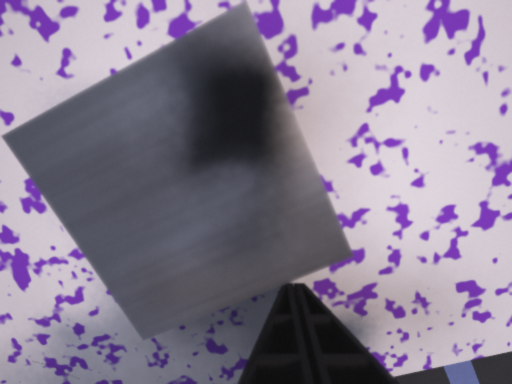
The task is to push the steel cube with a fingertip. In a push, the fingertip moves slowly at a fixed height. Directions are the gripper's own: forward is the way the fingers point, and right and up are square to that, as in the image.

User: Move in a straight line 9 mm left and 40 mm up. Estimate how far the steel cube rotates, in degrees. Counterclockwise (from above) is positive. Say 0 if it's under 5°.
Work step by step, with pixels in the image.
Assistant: The push goes from [293, 306] to [266, 190].
In the image, it goes mostly up.
The center of mass is at [209, 173]. Projected to the push's height, it's at [217, 165].
The push's line passes right of the center of mass.
Pushing up, right of the center of mass, turns it counterclockwise.
Answer: 7

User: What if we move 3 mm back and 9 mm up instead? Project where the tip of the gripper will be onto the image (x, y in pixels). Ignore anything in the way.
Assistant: [294, 286]

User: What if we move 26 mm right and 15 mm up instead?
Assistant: [375, 265]

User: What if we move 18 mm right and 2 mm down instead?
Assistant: [346, 310]

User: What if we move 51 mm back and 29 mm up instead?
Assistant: [342, 375]

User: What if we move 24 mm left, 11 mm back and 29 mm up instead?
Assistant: [211, 240]
